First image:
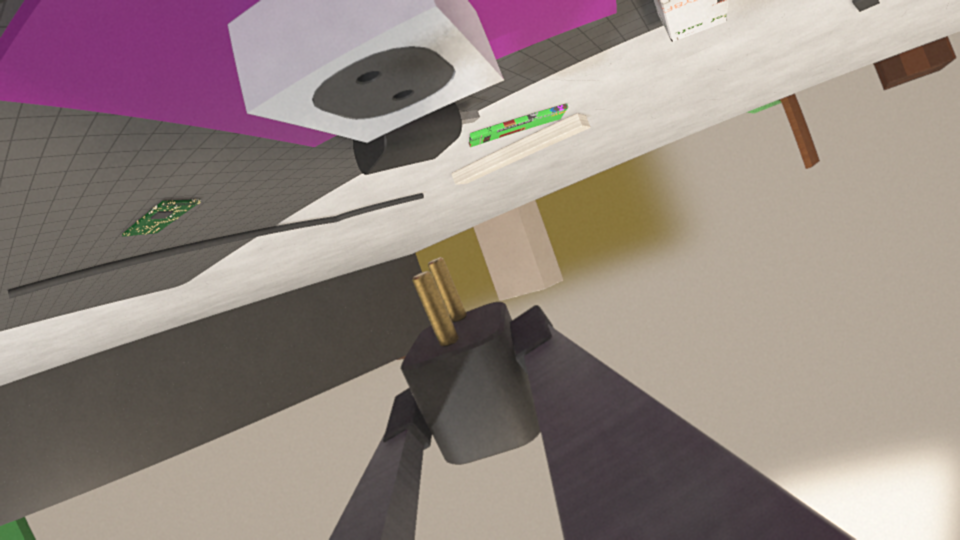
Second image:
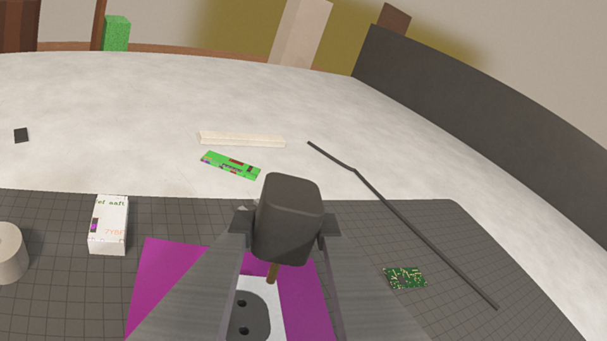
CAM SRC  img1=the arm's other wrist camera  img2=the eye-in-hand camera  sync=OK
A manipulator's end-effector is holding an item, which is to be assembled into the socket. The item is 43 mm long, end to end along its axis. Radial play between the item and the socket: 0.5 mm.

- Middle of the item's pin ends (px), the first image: [428, 266]
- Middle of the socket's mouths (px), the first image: [387, 87]
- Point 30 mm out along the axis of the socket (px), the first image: [426, 201]
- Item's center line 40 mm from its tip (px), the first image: [492, 414]
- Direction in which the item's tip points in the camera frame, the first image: [-0.37, -0.92, -0.14]
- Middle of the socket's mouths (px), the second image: [242, 316]
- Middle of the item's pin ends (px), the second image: [270, 268]
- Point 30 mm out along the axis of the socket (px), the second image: [254, 285]
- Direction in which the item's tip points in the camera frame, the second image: [-0.28, 0.89, 0.35]
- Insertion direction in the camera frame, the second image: [-0.32, 0.83, 0.46]
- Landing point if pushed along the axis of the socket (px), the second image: [251, 316]
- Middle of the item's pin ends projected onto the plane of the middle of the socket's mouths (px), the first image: [370, 95]
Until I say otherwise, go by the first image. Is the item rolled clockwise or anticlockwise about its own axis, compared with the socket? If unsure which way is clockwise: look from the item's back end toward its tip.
Clockwise
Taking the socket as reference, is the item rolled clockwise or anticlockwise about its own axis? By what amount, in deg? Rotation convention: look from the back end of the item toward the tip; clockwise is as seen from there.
Clockwise, 9°
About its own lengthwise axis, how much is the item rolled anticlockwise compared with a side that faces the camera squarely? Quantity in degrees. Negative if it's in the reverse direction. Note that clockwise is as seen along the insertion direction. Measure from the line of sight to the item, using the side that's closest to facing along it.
13
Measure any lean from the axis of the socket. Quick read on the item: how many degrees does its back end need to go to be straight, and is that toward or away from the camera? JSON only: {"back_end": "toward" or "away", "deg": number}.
{"back_end": "toward", "deg": 7}
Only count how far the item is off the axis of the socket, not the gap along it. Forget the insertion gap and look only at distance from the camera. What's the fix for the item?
Move it toward the camera.
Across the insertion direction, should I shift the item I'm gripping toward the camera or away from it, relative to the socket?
I should shift it toward the camera.
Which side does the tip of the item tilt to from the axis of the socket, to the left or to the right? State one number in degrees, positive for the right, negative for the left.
-3
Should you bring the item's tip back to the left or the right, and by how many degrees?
The right, 3°
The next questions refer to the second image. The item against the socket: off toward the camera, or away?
away
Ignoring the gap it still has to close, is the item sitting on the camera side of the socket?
No
